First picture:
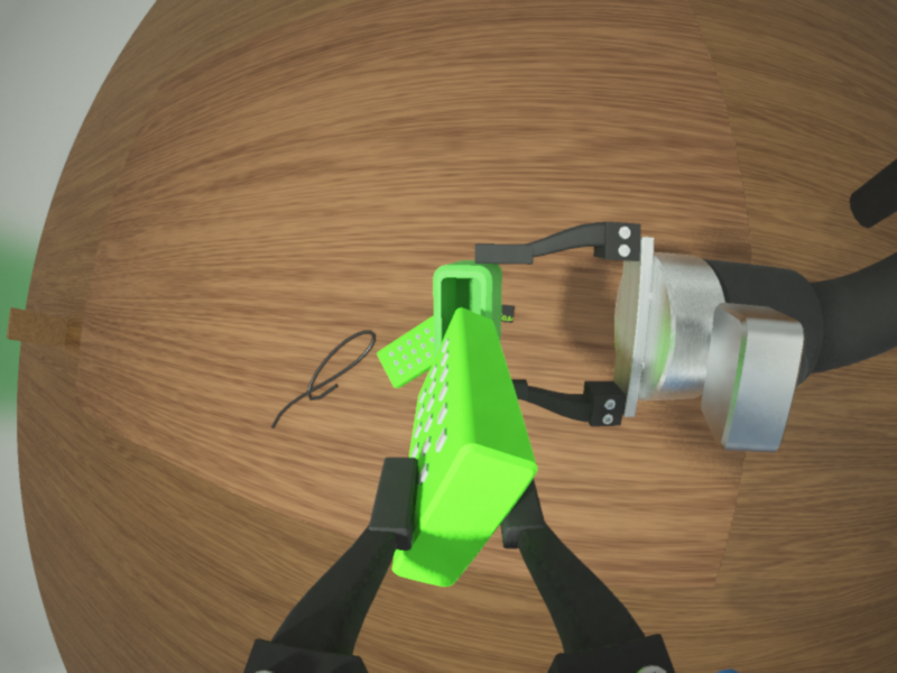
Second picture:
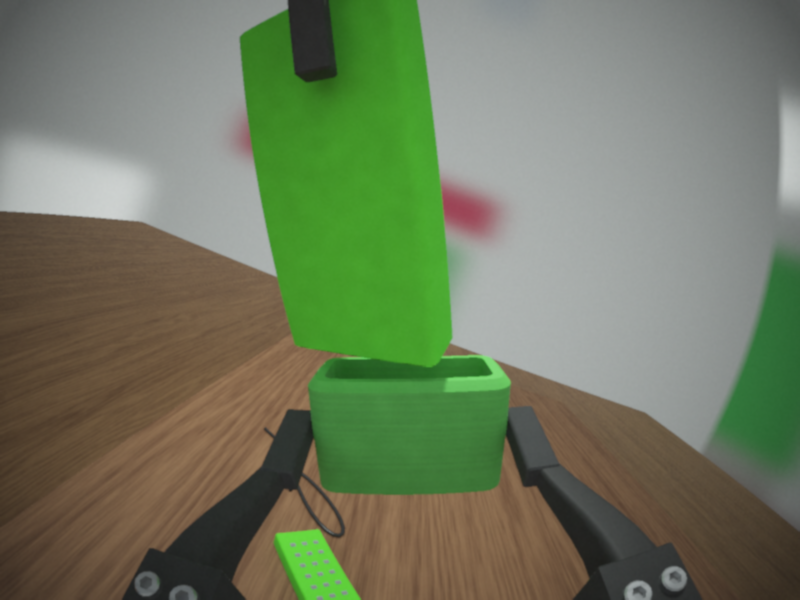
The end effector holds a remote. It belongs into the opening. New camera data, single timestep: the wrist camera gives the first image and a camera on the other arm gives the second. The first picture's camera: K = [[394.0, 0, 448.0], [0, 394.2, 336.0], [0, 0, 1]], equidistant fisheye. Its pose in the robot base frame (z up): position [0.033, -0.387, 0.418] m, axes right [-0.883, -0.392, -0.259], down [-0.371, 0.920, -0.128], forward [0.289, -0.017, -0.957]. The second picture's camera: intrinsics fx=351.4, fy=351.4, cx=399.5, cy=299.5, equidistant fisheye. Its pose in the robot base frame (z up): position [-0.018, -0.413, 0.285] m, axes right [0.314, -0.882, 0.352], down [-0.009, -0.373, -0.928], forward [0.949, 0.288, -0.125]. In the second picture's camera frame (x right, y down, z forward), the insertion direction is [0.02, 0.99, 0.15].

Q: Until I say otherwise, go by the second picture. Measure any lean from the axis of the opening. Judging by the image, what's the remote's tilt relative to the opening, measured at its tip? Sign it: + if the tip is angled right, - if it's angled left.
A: 6°

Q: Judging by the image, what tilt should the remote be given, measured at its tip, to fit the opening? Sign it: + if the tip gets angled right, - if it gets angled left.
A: -6°

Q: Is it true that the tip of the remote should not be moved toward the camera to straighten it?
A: No

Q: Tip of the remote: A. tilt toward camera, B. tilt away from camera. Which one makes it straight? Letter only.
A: A

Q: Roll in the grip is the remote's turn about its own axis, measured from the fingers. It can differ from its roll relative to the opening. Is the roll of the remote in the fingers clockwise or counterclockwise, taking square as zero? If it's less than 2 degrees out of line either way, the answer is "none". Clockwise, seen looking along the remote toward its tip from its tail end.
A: Clockwise

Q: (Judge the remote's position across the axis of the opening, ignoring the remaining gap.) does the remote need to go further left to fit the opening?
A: no

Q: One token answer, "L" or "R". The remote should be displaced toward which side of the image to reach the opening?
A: R

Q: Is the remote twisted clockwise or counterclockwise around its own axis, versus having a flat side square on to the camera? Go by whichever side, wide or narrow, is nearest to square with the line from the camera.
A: Clockwise

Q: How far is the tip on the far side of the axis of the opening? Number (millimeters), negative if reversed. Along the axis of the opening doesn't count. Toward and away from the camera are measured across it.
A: 1

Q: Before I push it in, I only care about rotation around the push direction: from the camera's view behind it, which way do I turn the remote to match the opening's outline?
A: Counterclockwise

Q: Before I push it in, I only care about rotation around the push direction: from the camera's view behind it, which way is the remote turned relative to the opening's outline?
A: Clockwise
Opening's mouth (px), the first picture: (460, 331)
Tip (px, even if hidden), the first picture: (454, 361)
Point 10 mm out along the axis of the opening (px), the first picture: (454, 337)
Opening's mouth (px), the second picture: (408, 367)
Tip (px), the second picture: (369, 343)
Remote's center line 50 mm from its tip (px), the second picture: (340, 165)
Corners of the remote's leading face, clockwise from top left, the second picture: (297, 346), (323, 325), (450, 339), (433, 367)
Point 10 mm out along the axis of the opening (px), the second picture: (408, 334)
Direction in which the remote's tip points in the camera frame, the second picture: [0.12, 0.92, 0.38]
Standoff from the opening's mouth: 7 mm
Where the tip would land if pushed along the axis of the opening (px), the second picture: (370, 367)
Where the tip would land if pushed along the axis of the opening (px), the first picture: (458, 356)
